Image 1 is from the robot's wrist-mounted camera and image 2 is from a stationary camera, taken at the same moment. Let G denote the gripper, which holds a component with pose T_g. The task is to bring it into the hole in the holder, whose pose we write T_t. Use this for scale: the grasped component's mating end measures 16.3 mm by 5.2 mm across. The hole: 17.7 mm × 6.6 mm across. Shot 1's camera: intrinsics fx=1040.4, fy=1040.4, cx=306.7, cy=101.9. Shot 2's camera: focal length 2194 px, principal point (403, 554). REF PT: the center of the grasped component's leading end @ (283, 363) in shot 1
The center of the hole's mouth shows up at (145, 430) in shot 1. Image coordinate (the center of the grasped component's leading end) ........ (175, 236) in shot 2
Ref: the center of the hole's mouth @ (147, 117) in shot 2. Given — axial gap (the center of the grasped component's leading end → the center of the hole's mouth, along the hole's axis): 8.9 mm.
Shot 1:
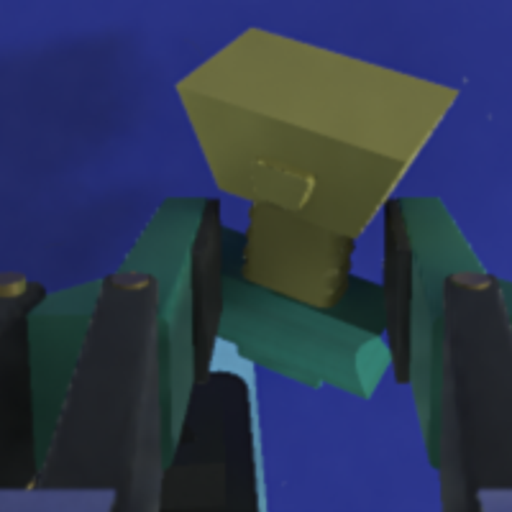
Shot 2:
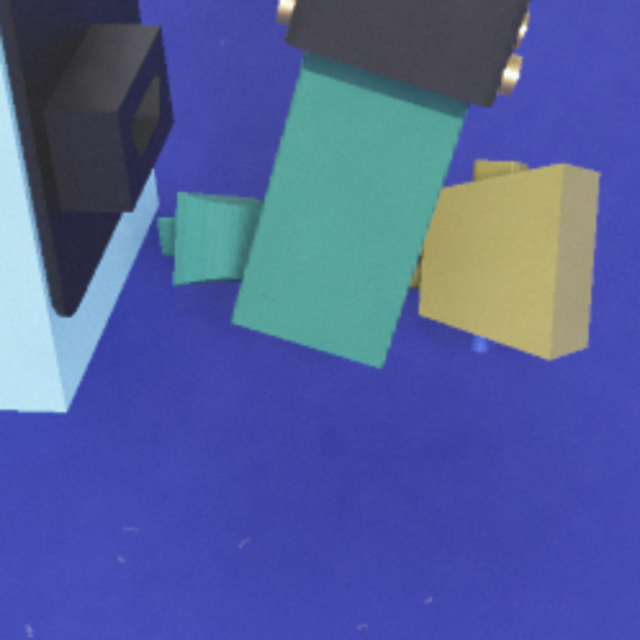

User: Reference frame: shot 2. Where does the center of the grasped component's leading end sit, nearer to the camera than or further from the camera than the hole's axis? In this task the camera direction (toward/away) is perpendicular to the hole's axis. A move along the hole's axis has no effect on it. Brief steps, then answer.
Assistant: Shot 2: leading end at (175, 236), hole at (147, 117)
Shot 1: leading end at (283, 363), hole at (145, 430)
Let g be the gap along the axis, d the offset away from shot 2's camera, and s the offset downward in shot 2
s ≈ 16.6 mm
In shot 2 it looks 3.7 mm out along the axis: 0.97 g + 0.26 d - 0.01 s = 3.7
In shot 1 it looks 24.4 mm across the axis (right is positive): -0.84 d + 0.54 s = 24.4
Solving: g = 8.9 mm, d = -18.4 mm
=> Nearer
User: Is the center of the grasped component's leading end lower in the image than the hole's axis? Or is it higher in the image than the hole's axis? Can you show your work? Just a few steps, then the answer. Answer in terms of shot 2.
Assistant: Leading end at (175, 236), hole at (147, 117)
Gap along the axis ≈ 8.9 mm
Pushed straight in, it lands at (112, 235)
Its miss has a component of 118.5 px toward the bottom of the picture
Scale that way ≈ 7.15 px/mm
Offset = 118.5 / 7.15 = 16.6 mm
=> Lower
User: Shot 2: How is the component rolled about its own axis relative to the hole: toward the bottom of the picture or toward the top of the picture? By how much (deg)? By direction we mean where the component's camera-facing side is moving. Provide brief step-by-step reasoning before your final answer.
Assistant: Across its leading end, its midline runs from (174, 254) to (175, 218)
Matched to the hole, that would run from (177, 252) to (172, 221)
So it's rolled about 31° toward the top of the picture
=> Up, 31°
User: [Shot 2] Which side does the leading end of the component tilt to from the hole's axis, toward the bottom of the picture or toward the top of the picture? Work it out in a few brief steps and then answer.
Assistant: Leading end at (175, 236)
50 mm back along its center line: (534, 258)
If it were straight, that would be at (538, 244)
The difference has a component of 13.4 px toward the bottom of the picture
At about 7.54 px/mm, that's 13.4 / 7.54 = 1.8 mm
Its back end leans asin(1.8 / 50) = 2° that way, so its leading end points toward the top of the picture
=> Up
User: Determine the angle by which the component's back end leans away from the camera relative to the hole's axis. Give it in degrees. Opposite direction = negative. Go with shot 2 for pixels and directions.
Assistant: -4
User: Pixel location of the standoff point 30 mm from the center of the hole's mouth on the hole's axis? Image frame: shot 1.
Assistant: (138, 296)
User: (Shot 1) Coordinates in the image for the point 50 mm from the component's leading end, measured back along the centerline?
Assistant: (317, 120)
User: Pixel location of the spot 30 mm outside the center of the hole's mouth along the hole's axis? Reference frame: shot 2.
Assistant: (351, 120)
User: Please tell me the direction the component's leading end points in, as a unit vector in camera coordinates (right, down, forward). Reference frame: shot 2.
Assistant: [-0.98, -0.09, 0.20]
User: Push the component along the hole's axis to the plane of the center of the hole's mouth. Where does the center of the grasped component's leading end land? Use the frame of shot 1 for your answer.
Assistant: (281, 400)
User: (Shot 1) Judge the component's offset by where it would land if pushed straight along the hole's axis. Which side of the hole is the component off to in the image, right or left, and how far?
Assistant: Right, 24.0 mm
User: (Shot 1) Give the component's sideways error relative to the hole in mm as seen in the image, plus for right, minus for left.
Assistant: +24.0 mm
